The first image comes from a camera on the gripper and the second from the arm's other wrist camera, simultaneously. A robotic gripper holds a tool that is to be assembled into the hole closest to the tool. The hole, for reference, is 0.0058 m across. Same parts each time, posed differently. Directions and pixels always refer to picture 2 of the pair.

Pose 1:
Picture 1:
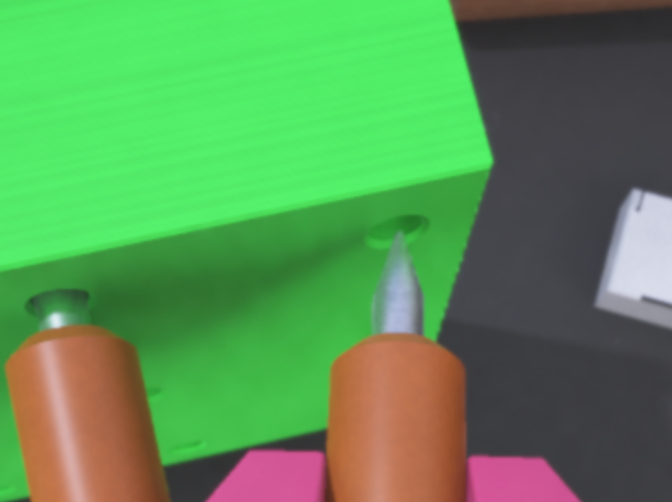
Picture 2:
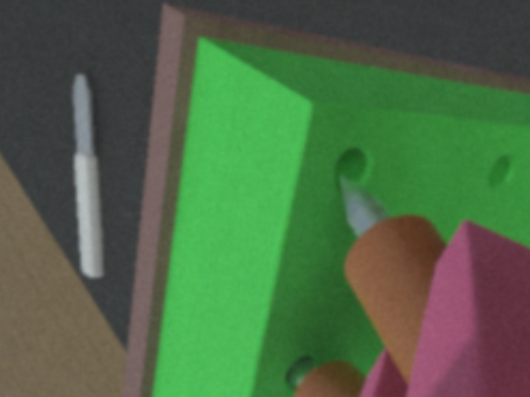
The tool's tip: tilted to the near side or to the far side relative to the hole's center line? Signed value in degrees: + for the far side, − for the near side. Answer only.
3

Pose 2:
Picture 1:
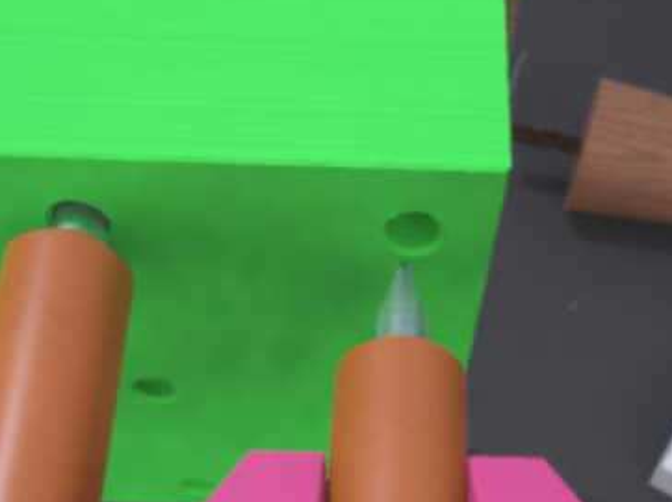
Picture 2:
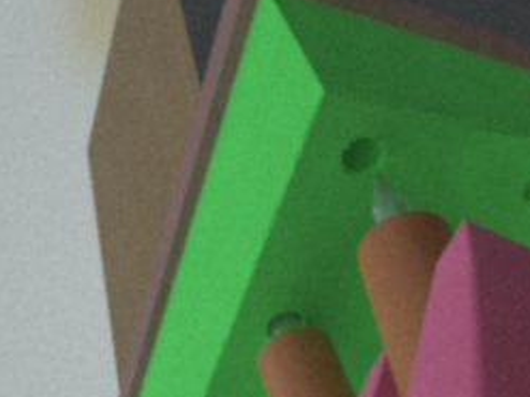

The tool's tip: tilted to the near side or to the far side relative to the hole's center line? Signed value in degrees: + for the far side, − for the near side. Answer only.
5

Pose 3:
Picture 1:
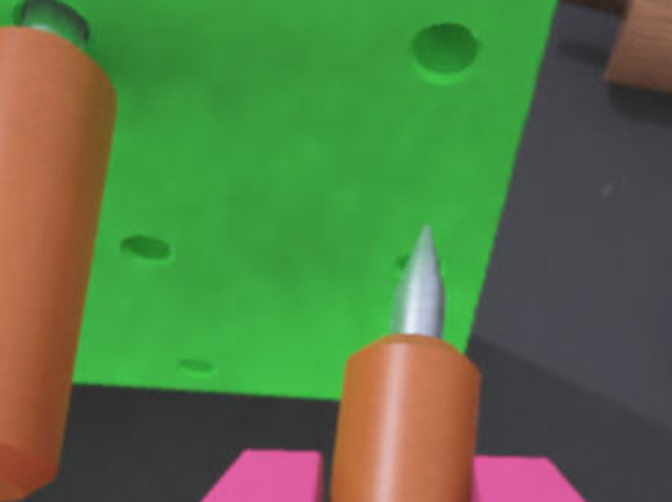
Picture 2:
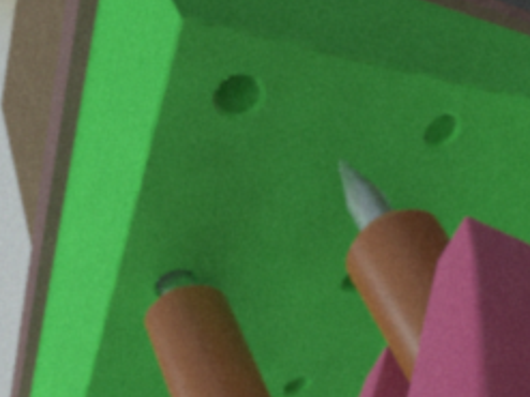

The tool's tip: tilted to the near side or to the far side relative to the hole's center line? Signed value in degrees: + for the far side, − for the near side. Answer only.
-3

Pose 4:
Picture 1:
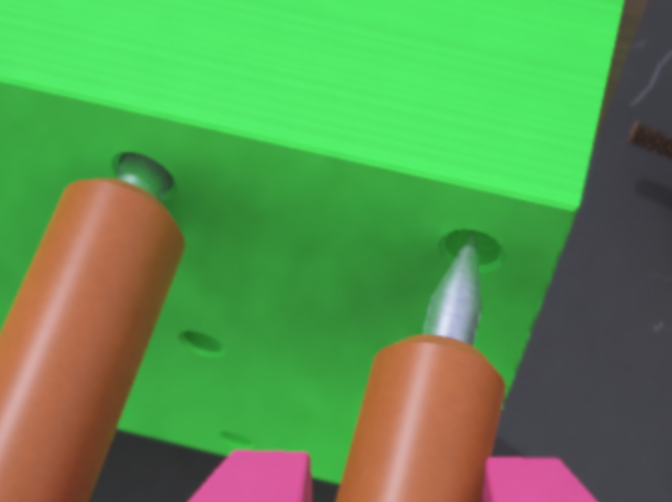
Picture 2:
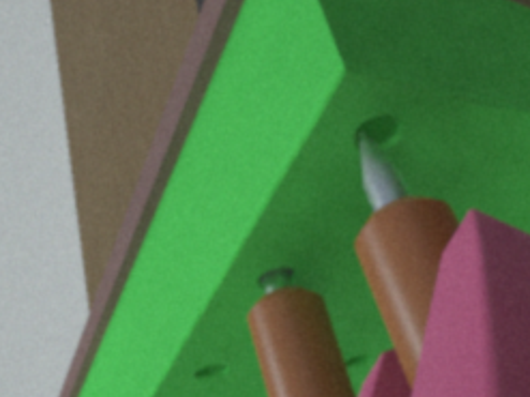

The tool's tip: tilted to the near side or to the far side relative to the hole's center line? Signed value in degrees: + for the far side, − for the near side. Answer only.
-1

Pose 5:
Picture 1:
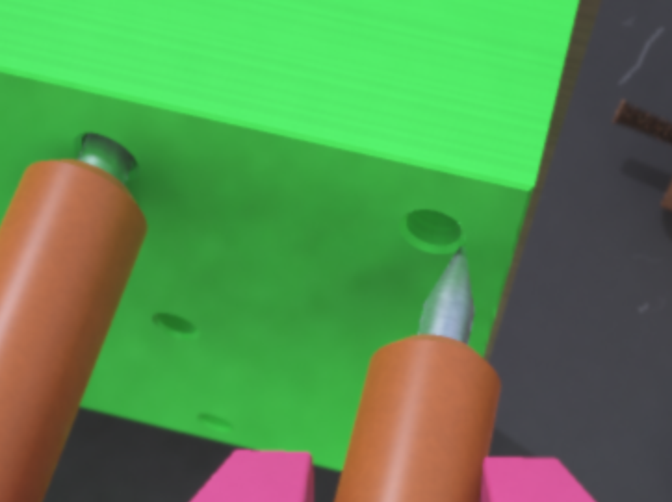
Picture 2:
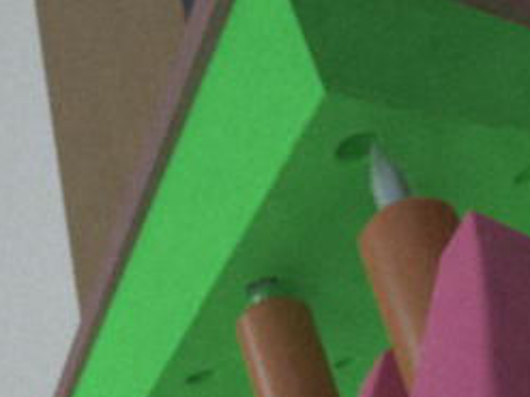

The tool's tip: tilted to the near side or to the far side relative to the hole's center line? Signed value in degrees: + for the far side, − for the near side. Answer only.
4
